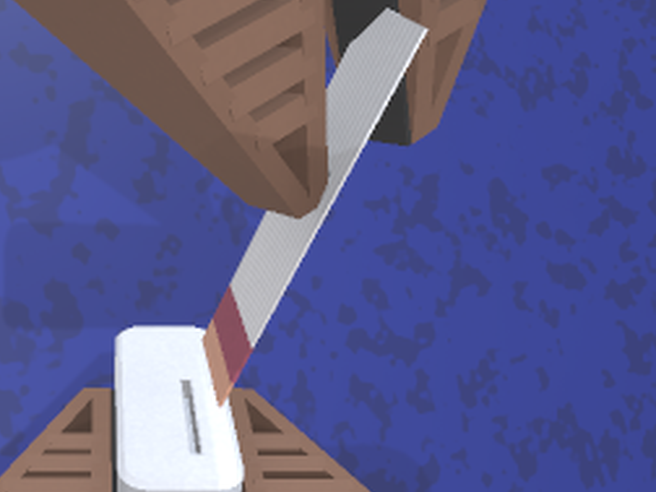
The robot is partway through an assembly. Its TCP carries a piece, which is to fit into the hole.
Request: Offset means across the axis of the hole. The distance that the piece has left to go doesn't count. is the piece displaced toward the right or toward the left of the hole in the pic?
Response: toward the right

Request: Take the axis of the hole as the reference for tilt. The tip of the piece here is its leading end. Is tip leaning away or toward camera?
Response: toward

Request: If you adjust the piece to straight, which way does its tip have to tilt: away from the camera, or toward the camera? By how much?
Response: Away from the camera, 4 degrees

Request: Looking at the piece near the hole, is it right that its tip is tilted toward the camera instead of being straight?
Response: Yes

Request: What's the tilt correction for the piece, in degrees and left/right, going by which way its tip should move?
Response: 19° right

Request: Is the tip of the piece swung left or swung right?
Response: It's swung left.

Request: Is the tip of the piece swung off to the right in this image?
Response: No.
